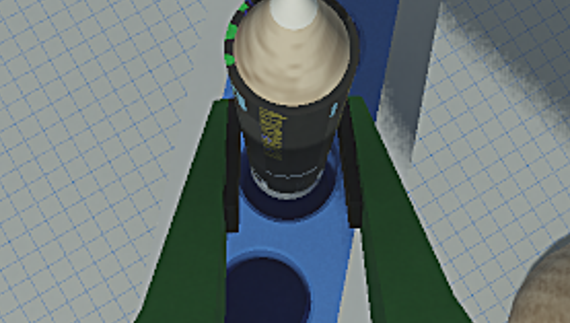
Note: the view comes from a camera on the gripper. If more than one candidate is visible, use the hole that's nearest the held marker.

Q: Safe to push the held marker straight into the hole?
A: Yes. It's lined up and straight, so slide it straight in.
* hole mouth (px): (287, 169)
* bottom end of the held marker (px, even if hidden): (287, 162)
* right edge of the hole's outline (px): (337, 170)
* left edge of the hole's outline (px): (237, 169)
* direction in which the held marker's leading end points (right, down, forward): [-0.07, 0.17, 0.98]

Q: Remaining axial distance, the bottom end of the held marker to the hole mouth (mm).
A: Can't tell exactly from nearly end-on: about 0 to 12 mm. A look from the side would help.
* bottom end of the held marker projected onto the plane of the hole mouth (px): (287, 165)
